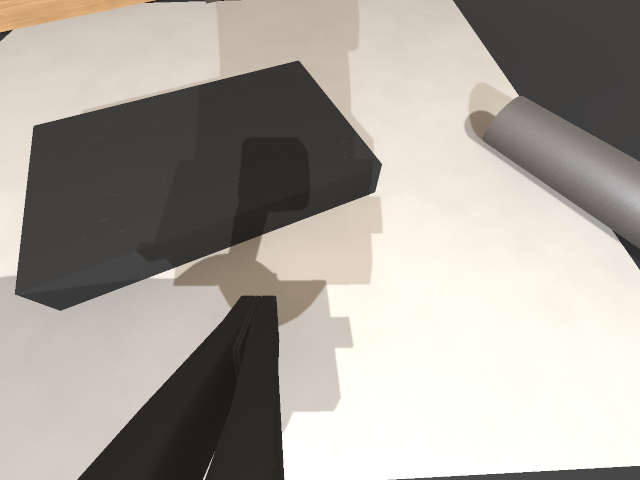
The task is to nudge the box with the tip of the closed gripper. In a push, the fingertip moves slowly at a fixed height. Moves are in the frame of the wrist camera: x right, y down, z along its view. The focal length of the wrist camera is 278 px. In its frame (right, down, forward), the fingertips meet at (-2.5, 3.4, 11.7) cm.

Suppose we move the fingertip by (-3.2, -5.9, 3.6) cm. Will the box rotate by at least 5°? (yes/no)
no
